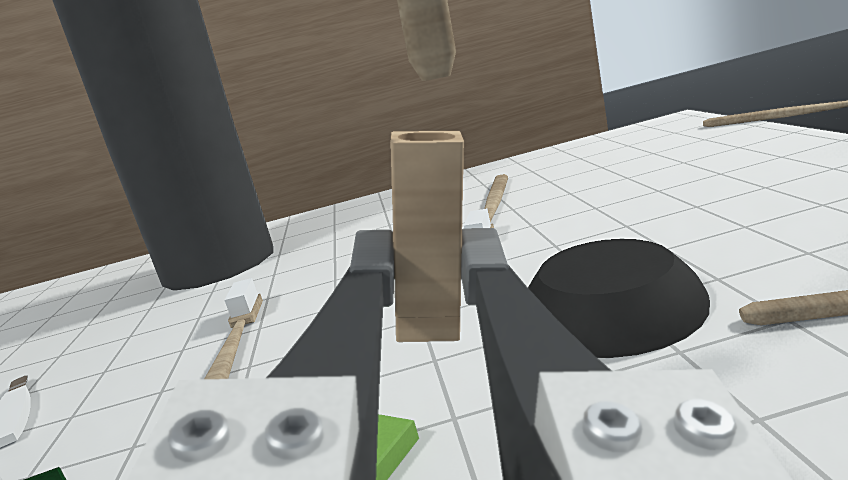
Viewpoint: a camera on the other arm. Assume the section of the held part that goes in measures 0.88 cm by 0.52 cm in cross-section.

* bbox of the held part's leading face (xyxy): [422, 75, 450, 81]
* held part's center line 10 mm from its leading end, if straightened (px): (436, 21)
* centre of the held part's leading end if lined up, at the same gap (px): (426, 79)
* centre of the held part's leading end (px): (436, 78)
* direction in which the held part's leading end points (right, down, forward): [0.19, 0.94, 0.28]
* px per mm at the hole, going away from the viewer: 1.1
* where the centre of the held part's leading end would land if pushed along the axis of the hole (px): (436, 134)

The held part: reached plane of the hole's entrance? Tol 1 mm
no

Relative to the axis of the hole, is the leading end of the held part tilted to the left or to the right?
right

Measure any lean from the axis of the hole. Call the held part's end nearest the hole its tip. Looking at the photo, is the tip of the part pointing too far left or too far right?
It's pointing too far right.
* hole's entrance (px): (426, 136)
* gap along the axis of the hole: 10.5 mm

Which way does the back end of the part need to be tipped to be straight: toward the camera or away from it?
The back end needs to be tipped toward the camera.

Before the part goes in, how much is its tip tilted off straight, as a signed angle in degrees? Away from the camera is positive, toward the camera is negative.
-5°
